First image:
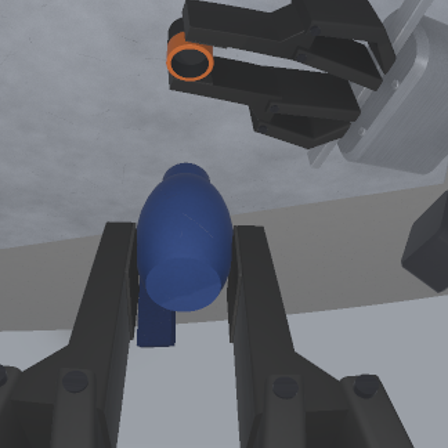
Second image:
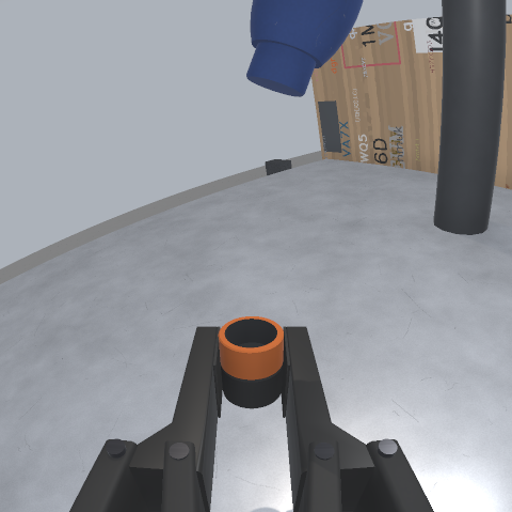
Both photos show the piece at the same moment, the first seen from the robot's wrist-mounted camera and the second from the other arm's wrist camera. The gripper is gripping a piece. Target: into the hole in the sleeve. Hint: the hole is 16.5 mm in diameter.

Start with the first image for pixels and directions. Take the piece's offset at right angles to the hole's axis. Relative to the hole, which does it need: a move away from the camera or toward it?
away
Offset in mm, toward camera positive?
7.9 mm
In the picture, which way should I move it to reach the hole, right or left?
right
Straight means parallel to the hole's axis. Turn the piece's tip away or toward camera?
toward
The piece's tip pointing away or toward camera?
away
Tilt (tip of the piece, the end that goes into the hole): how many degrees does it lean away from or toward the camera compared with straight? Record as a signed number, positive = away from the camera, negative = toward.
20°
